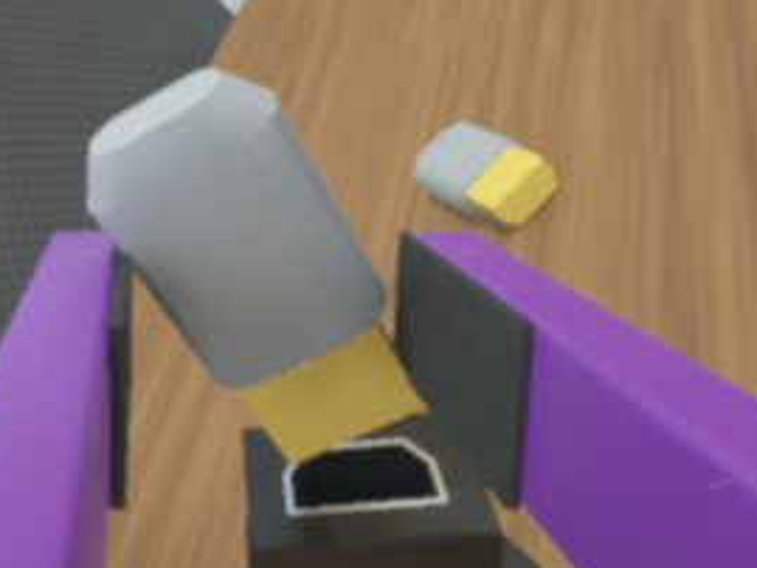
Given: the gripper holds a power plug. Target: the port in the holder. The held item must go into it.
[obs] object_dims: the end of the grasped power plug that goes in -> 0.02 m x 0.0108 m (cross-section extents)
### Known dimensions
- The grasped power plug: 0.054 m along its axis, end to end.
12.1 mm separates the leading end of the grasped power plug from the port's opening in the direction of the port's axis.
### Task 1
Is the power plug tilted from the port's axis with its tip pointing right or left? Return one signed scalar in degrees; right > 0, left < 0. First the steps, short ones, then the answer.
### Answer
Tip at [349, 410]
50 mm back along its center line: [169, 135]
If it were straight, that would be at [326, 82]
The difference has a component of 160.3 px left
At about 8.55 px/mm, that's 160.3 / 8.55 = 18.7 mm
Its tail end leans asin(18.7 / 50) = 22° that way, so its tip points right
Final answer: 22

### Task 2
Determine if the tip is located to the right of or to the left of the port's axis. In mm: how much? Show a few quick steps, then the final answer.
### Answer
Tip at [349, 410], port at [360, 474]
Gap along the axis ≈ 12.1 mm
Pushed straight in, it lands at [354, 472]
Its miss has a component of 5.7 px left
Scale that way ≈ 6.92 px/mm
Offset = 5.7 / 6.92 = 0.8 mm
Final answer: 0.8 mm left
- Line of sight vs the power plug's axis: 49 degrees
